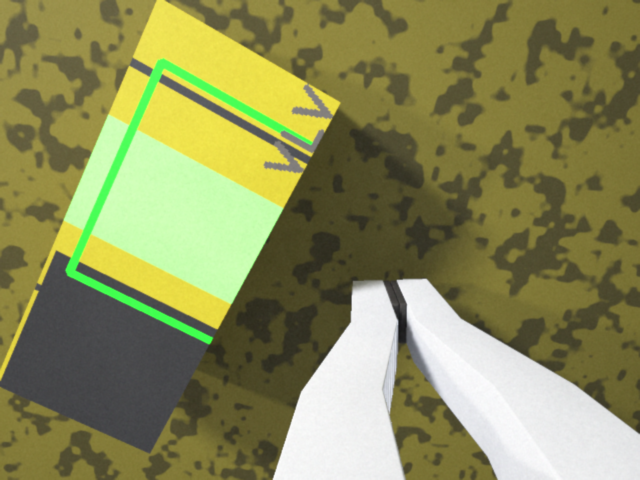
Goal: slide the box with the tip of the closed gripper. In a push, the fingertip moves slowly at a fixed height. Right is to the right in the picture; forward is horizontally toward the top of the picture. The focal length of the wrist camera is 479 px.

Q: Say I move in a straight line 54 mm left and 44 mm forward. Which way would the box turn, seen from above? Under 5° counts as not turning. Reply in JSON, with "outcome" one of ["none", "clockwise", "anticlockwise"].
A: {"outcome": "anticlockwise"}

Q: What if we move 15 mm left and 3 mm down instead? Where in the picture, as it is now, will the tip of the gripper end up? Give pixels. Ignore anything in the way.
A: [335, 293]

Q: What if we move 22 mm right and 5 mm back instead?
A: [468, 314]

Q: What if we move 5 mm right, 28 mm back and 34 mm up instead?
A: [428, 476]
